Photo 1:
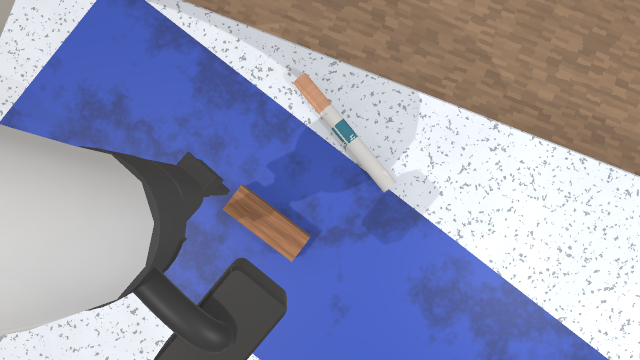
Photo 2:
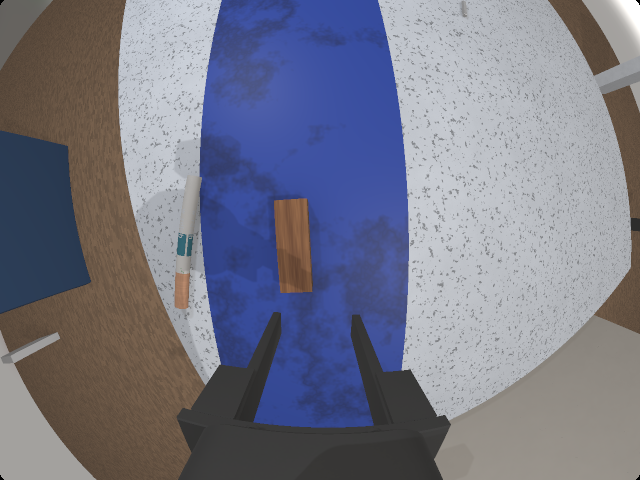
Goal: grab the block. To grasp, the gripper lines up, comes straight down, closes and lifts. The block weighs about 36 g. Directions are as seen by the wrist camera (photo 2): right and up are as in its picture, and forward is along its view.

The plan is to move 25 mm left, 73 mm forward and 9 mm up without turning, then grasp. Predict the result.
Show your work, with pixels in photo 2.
Open fingertips: (266, 289) and (315, 291)
Their height above the table: 8 mm
Way in: clear.
The fingers overlap it by 18 mm from their tips.
Width at the pads: 28 mm
Once gripped, the pads press on it head-on.
Weight: about 36 g
Center of mass: (294, 245), 40 mm horizontally from the middle of where it's gripped
The pads can hold that.
Answer: It's held firmly, and lifts cleanly.
